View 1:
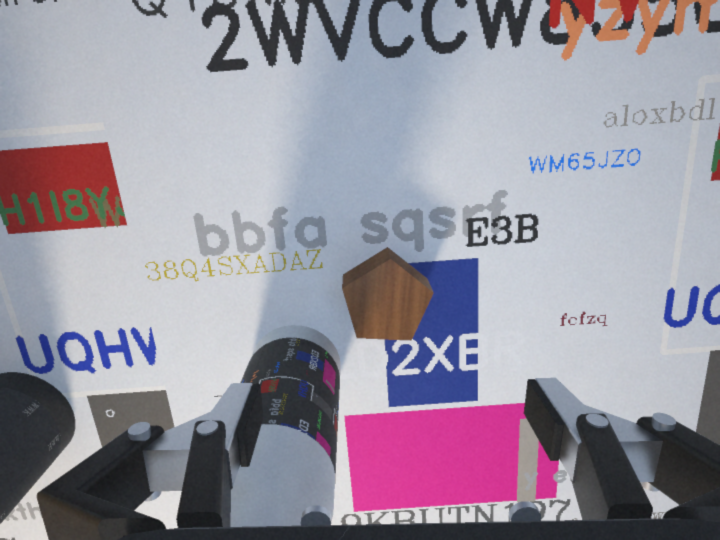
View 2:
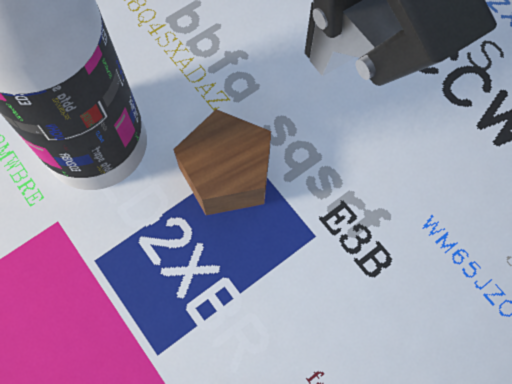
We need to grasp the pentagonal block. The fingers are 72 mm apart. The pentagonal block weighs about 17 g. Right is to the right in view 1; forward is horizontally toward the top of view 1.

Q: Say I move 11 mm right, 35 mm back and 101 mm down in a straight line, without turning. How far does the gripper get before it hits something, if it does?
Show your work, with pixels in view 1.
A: Path of the gripper's tip: (393, 398) to (398, 342)
Height above the table: 124 mm to 23 mm
After 79 mm, the body of the gripper hits the bottle at (280, 475).
Answer: About 79 mm
